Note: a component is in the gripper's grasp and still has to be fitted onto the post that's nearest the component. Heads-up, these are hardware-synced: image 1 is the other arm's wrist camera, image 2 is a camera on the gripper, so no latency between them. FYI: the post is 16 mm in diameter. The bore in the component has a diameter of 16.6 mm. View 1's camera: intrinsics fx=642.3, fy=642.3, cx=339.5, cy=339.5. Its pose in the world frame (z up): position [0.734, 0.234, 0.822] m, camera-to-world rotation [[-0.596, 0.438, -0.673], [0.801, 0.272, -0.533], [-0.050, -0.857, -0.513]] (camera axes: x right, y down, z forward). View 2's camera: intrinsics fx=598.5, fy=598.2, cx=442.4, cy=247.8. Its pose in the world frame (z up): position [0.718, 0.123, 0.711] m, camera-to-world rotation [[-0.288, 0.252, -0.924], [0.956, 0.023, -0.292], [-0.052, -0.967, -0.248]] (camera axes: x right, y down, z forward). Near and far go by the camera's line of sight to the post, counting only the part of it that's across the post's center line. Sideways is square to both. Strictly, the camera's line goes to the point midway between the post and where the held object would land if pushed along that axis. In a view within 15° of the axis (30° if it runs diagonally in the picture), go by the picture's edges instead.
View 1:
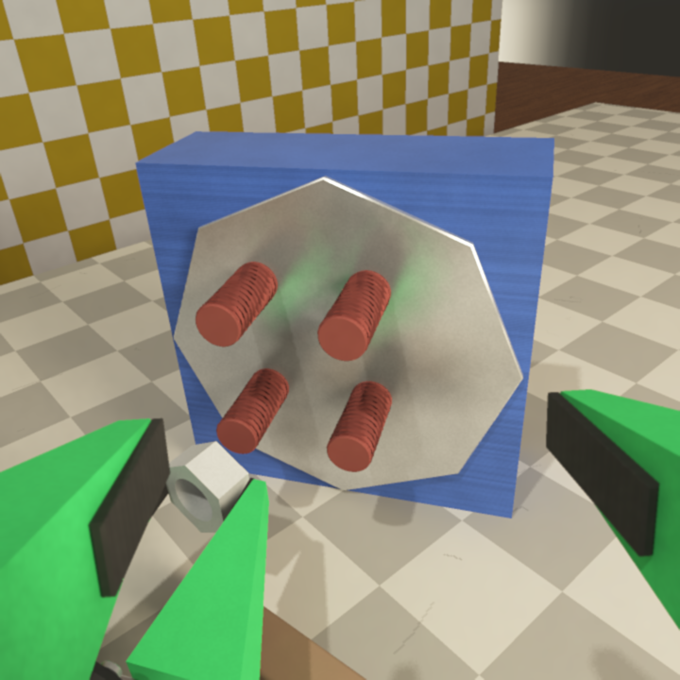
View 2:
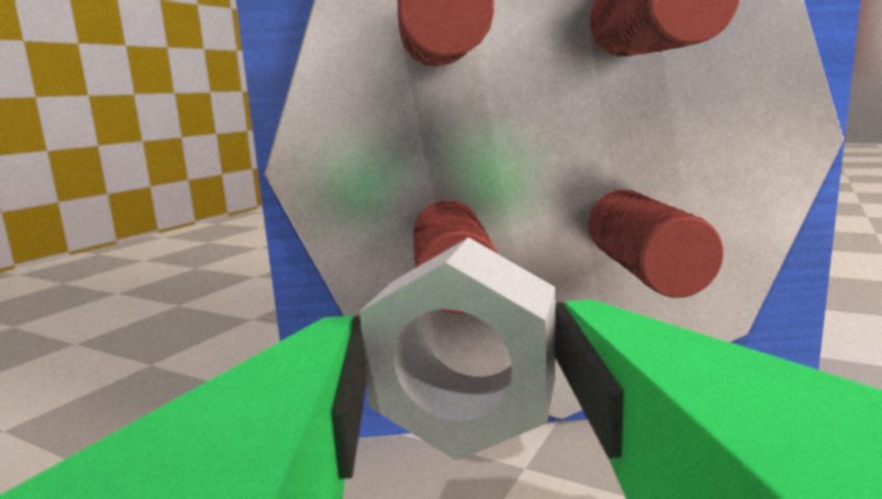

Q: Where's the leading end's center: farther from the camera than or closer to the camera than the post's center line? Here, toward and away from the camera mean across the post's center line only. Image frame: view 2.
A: farther
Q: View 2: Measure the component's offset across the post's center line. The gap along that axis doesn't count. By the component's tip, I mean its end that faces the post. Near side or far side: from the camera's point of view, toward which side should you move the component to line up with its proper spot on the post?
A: Near side
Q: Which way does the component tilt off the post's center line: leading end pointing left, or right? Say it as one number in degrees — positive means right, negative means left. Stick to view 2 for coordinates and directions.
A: 18
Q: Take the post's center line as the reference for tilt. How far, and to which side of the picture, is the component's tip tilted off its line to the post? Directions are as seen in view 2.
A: 18° to the right
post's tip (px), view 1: x=236, y=437
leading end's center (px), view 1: x=223, y=475
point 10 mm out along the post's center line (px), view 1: x=223, y=456
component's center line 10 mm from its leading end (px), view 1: x=201, y=493
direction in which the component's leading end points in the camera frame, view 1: [0.58, -0.45, 0.68]
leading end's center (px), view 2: x=473, y=328
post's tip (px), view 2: x=459, y=274
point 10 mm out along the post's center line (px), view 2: x=465, y=291
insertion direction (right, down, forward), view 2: [-0.06, -0.24, 0.97]
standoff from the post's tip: 13.7 mm
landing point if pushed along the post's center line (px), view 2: x=464, y=299
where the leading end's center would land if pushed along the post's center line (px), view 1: x=239, y=448
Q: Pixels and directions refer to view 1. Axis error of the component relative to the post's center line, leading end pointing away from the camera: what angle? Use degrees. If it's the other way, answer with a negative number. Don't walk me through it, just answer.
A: -11
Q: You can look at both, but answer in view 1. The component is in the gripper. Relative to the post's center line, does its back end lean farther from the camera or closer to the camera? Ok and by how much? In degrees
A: 11 degrees farther
